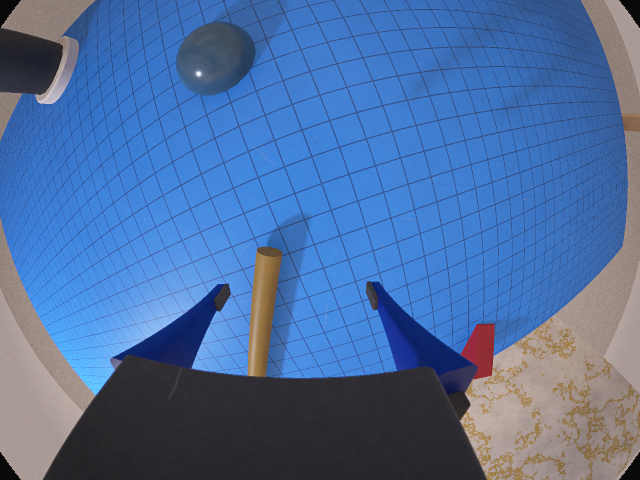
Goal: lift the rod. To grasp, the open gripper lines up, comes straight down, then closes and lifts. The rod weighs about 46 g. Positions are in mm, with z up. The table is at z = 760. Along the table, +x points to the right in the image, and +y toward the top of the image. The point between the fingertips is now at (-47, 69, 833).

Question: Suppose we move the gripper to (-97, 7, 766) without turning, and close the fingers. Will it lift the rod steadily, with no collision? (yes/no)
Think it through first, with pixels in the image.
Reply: Open fingertips: (212, 311) and (286, 313)
Their height above the table: 6 mm
Way in: clear.
The fingers overlap it by 13 mm from their tips.
Width at the pads: 20 mm
Once gripped, the pads press on it about 5° from head-on.
Weight: about 46 g
Center of mass: (259, 336), 25 mm horizontally from the middle of where it's gripped
The pads can hold that.
Answer: yes

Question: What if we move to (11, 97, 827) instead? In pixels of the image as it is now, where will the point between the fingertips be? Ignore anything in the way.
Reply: (412, 231)

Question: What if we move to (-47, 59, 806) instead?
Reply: (300, 282)
